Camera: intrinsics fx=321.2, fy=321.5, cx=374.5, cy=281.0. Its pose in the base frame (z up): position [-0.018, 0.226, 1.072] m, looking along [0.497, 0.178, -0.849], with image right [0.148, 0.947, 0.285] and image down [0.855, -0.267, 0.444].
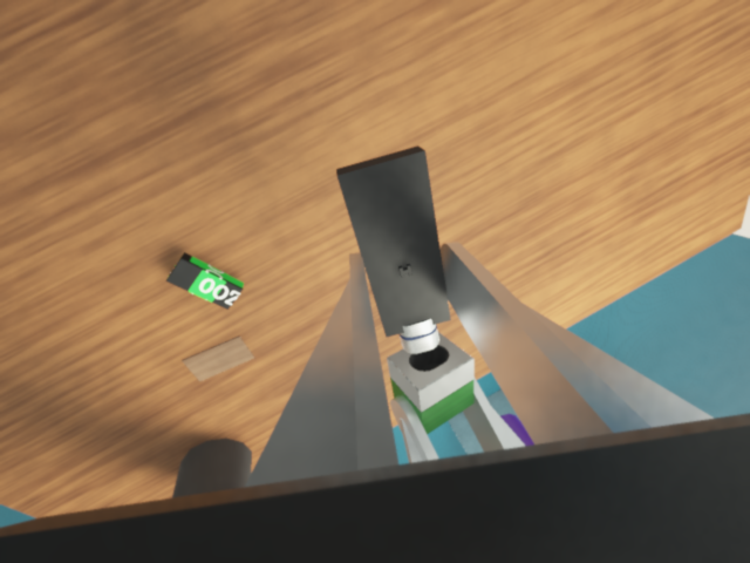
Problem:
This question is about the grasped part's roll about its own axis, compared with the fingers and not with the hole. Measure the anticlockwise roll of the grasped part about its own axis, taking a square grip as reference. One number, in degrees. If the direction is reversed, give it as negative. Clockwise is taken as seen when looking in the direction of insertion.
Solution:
0

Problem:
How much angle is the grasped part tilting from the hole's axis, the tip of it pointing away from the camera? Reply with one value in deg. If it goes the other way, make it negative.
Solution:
+4

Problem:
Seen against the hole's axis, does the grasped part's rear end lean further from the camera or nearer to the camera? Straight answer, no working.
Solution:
Nearer

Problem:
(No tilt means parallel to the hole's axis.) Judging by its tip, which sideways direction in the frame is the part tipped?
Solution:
Right

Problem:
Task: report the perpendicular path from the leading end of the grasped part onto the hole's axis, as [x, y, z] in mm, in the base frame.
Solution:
[0.0, 4.2, -4.0]

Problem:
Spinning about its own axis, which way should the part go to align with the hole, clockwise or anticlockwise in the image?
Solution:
It should go anticlockwise.

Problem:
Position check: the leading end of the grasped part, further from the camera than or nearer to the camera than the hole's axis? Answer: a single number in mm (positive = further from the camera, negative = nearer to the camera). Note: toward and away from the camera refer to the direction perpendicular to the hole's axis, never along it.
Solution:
-5.2

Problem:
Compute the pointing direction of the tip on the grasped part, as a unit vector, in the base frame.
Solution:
[0.99, 0.10, -0.02]

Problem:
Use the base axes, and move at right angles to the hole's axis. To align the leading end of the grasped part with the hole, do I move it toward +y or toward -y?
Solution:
+y

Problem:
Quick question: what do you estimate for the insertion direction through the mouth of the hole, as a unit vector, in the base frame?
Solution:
[1.00, 0.00, 0.01]
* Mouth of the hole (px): x=428, y=357
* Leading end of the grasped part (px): x=420, y=343
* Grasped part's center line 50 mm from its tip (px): x=392, y=219
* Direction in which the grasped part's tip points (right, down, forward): [0.24, 0.81, 0.53]
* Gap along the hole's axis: 12.2 mm
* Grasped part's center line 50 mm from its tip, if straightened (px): x=407, y=213
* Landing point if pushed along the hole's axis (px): x=423, y=367
